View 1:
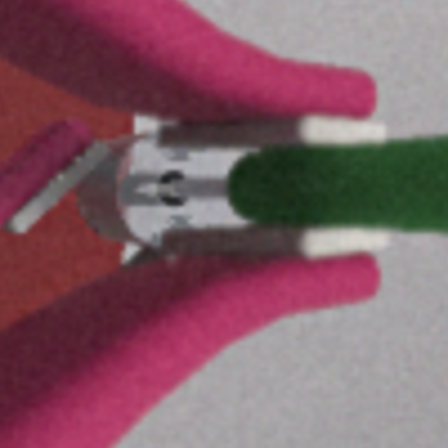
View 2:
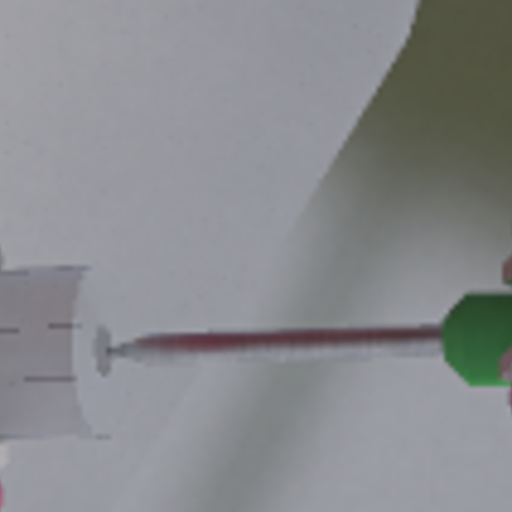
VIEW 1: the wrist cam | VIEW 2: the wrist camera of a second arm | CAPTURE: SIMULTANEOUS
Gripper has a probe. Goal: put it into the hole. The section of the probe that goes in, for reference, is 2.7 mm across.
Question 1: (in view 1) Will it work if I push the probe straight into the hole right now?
Yes. It's lined up and straight, so guide it straight in.
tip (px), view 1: (175, 189)
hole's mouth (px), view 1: (174, 189)
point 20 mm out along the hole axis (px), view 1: (223, 188)
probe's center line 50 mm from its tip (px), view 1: (326, 186)
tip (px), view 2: (106, 350)
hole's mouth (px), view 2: (103, 351)
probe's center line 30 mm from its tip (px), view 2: (446, 340)
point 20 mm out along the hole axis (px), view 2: (325, 343)
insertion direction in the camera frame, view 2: [-0.89, 0.02, 0.45]
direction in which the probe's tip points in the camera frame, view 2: [-0.89, 0.02, 0.45]
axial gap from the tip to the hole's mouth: 0.3 mm
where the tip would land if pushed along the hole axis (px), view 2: (103, 351)
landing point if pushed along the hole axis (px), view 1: (174, 189)
